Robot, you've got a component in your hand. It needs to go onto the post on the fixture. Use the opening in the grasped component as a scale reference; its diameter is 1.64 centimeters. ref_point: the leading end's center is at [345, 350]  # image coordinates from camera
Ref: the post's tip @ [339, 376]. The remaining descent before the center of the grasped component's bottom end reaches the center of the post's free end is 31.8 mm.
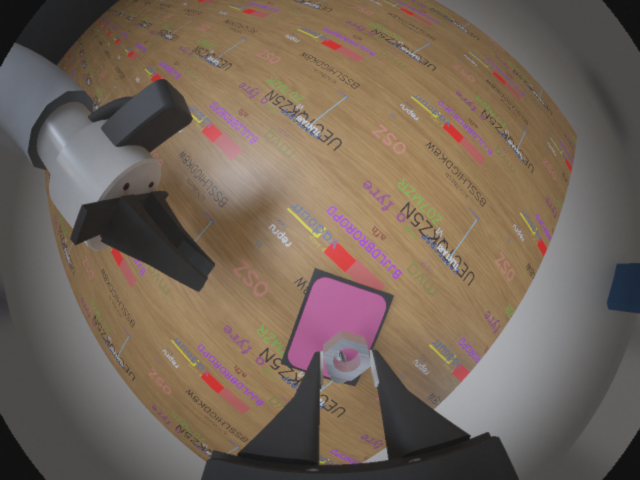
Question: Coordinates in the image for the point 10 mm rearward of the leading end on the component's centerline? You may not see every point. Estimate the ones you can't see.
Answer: [346, 357]
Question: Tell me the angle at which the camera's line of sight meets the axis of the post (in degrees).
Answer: 30
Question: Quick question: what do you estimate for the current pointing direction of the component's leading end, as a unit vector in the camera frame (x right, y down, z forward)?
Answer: [0.00, 0.03, 1.00]
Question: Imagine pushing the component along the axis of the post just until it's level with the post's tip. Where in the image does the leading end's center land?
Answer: [341, 334]
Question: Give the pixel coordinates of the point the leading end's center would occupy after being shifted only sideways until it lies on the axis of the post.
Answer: [342, 397]
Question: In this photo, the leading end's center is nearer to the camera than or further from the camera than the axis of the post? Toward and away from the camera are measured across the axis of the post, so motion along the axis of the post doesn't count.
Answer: Nearer
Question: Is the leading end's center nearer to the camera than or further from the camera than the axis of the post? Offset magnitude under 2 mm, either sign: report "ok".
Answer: Nearer
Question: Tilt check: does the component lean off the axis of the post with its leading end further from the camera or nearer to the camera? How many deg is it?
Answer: 2 degrees nearer
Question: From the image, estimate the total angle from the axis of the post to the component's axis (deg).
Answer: 2
